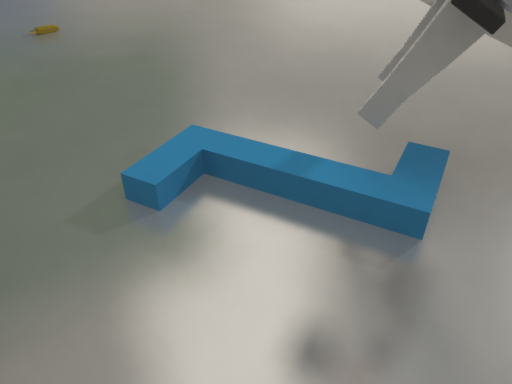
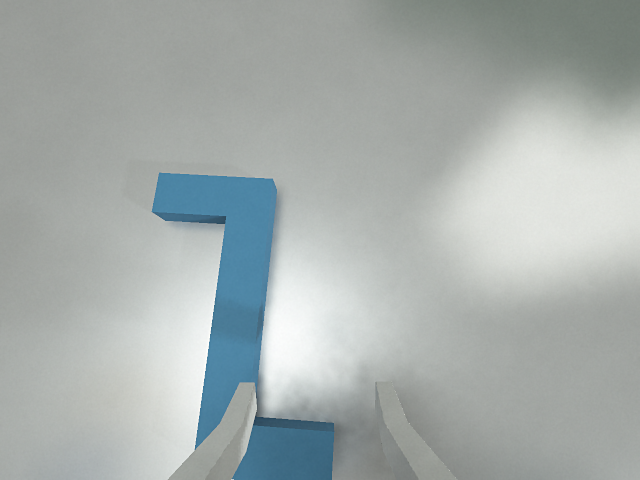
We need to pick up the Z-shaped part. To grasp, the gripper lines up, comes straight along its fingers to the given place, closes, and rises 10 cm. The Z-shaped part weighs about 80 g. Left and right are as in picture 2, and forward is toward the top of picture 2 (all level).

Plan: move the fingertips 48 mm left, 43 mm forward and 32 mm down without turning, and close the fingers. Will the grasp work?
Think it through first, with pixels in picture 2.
Open fingertips: (180, 298) and (273, 296)
Their height above the table: 10 mm
Way in: clear.
The fingers overlap it by 11 mm from their tips.
Width at the pads: 23 mm
Once gripped, the pads press on it head-on.
Weight: about 80 g
Center of mass: (239, 313)
The pads can hold that.
Answer: Yes.

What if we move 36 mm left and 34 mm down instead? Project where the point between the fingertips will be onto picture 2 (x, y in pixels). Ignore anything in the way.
(246, 383)
